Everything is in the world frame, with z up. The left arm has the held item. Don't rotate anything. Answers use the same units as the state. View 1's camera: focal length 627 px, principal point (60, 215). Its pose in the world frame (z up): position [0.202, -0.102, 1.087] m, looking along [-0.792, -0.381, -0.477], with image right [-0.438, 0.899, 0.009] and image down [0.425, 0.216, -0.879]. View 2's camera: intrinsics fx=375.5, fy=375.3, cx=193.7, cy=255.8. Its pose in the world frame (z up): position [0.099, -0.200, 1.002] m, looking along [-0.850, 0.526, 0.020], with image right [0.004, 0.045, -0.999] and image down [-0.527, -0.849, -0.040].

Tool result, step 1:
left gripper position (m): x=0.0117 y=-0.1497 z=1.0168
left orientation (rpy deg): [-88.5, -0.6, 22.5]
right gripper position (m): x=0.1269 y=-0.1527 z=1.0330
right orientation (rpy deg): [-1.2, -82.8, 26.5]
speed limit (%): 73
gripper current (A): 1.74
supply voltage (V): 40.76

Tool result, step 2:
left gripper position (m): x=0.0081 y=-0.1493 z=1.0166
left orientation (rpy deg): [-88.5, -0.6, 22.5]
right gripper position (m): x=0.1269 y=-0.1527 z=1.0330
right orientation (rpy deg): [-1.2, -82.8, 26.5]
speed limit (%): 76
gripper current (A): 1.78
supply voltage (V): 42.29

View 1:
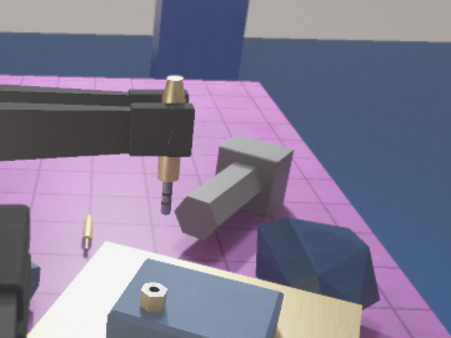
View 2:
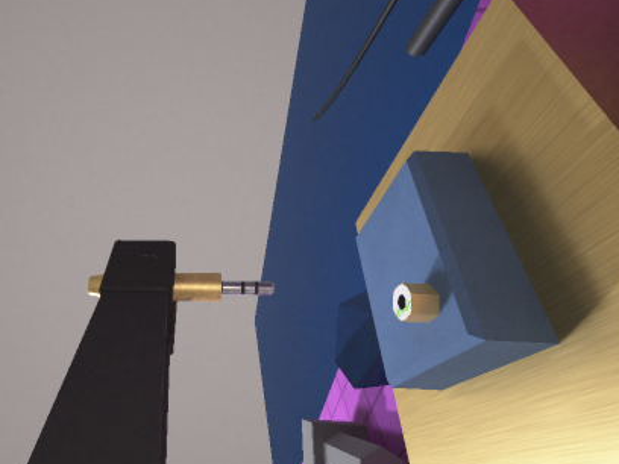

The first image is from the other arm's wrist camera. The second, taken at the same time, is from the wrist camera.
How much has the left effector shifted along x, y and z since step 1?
x=-0.0036 y=0.0004 z=-0.0002
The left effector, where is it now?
x=0.0081 y=-0.1493 z=1.0166
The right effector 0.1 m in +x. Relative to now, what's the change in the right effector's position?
x=0.1000 y=0.0000 z=0.0000
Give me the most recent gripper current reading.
1.78 A
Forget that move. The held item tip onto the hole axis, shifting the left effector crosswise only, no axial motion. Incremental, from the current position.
x=-0.0014 y=-0.0018 z=0.0000
